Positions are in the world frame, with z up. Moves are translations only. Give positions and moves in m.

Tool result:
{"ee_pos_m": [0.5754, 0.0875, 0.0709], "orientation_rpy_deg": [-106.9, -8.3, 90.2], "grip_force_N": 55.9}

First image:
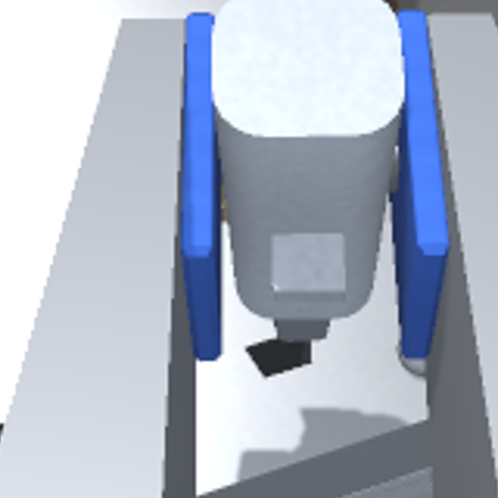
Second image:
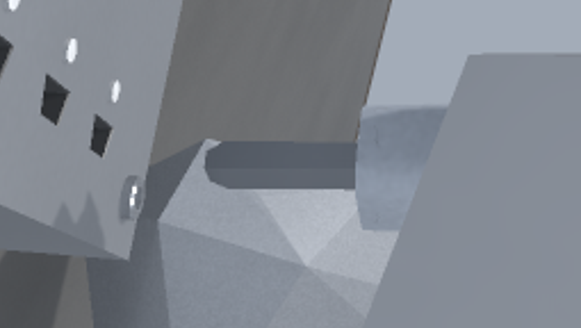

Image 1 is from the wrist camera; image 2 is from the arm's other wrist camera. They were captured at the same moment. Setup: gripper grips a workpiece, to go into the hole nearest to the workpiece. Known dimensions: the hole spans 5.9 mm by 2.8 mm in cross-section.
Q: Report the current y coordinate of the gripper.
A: 0.0875 m
